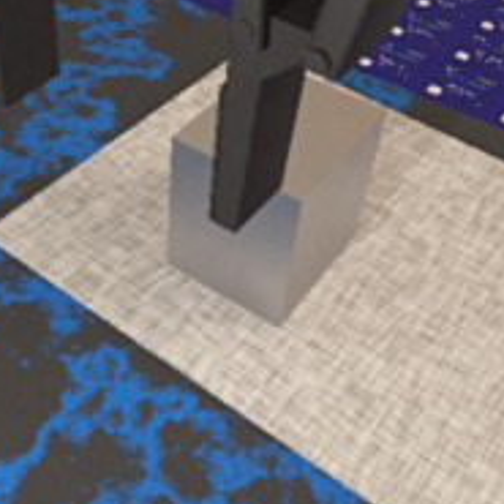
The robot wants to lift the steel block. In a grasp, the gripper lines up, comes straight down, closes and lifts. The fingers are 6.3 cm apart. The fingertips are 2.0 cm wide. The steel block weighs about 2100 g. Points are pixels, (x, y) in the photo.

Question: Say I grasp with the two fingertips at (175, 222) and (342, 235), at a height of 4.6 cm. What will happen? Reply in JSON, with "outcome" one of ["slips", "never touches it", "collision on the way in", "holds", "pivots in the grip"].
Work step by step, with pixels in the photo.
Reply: Way in: clear.
The fingers overlap it by 2.5 cm from their tips.
They meet a corner or a slope.
That's too steep for friction to hold.
Answer: {"outcome": "slips"}
